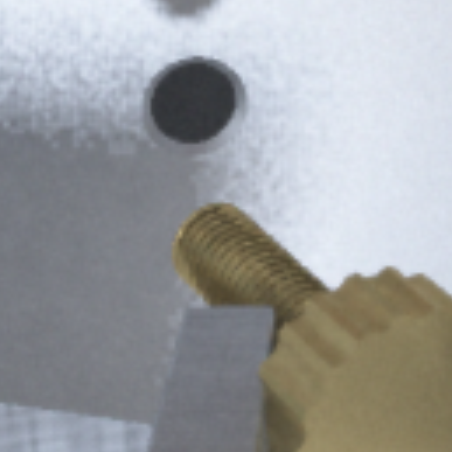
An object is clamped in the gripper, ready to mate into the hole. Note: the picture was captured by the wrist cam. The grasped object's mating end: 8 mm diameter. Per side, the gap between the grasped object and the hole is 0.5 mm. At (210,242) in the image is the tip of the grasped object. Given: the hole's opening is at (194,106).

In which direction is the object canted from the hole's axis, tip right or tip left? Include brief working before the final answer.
Tip at (210,242)
30 mm back along its center line: (379,403)
If it were straight, that would be at (264,436)
The difference has a component of 120.5 px right
At about 13.56 px/mm, that's 120.5 / 13.56 = 8.9 mm
Its rear end leans asin(8.9 / 30) = 17° that way, so its tip points left
Final answer: left

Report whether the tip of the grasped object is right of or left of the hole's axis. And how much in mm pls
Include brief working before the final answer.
Tip at (210,242), hole at (194,106)
Gap along the axis ≈ 28.3 mm
Pushed straight in, it lands at (174,111)
Its miss has a component of 20.6 px left
Scale that way ≈ 9.81 px/mm
Offset = 20.6 / 9.81 = 2.1 mm
Final answer: 2.1 mm left
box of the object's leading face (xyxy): [171, 201, 249, 283]
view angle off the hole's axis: 25°
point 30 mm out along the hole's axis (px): (236,245)
